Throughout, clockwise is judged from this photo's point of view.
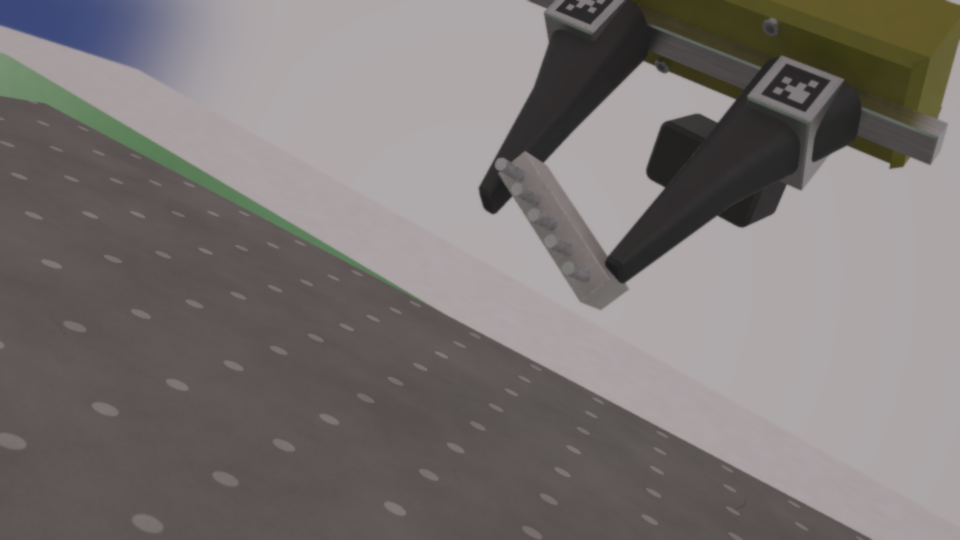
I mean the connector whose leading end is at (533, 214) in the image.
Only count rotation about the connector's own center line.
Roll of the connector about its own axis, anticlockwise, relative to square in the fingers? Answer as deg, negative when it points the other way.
-26
